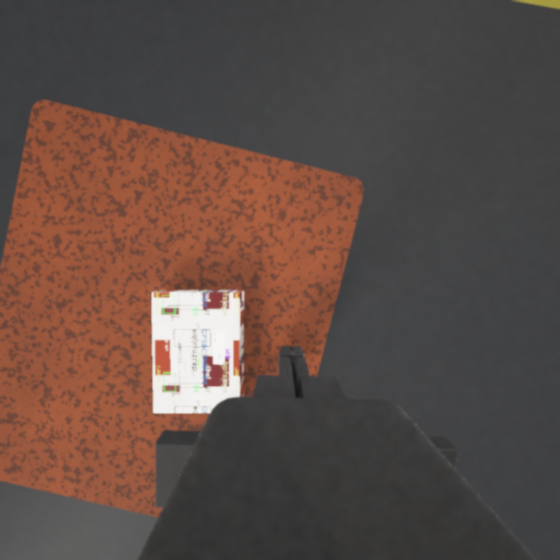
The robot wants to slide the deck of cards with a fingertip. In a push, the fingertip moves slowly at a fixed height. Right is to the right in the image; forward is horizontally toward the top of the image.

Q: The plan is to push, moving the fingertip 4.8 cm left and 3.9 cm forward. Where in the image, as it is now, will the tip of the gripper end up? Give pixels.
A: (226, 309)

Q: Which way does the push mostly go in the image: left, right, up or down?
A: left

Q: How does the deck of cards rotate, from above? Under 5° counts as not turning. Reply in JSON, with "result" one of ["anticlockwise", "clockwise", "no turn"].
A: {"result": "anticlockwise"}

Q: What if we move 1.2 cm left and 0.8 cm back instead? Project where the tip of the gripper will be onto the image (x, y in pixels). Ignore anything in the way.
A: (274, 371)

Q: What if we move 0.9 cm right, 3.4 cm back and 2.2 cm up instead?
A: (305, 425)
